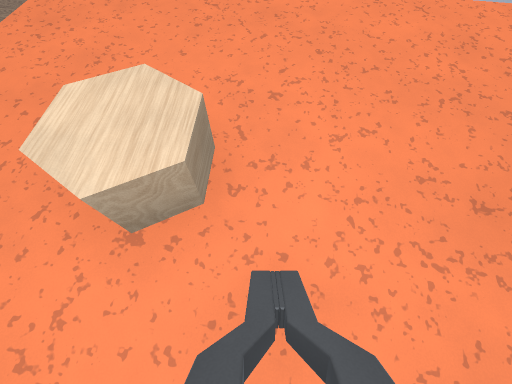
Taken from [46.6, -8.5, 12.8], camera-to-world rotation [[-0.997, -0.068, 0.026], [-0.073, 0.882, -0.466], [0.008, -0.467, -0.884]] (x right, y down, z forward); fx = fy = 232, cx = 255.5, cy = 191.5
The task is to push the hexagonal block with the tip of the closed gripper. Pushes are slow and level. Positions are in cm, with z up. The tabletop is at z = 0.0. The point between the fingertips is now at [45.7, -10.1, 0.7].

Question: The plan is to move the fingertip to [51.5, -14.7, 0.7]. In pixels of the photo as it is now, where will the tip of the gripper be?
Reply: [178, 188]

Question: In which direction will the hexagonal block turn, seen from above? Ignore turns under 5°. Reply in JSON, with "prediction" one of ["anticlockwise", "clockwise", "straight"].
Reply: {"prediction": "straight"}

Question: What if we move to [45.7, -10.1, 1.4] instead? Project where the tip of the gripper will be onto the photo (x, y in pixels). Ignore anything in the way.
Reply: [275, 277]
